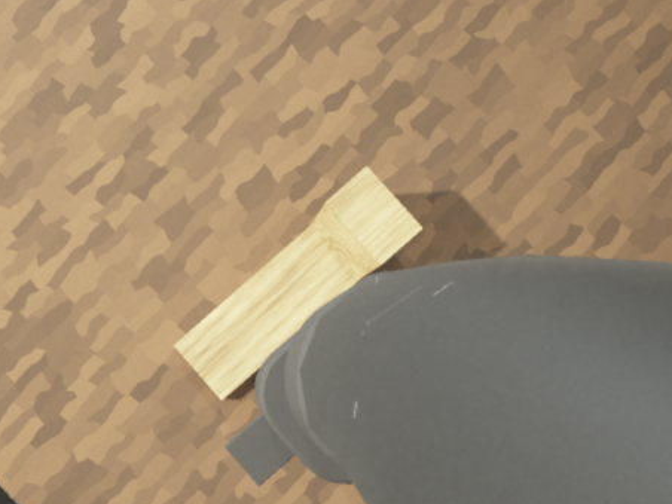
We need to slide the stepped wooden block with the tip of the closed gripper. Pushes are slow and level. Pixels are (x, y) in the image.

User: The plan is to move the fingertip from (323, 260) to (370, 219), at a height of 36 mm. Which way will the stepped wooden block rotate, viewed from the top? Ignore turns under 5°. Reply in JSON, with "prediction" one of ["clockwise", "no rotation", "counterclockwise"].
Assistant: {"prediction": "no rotation"}
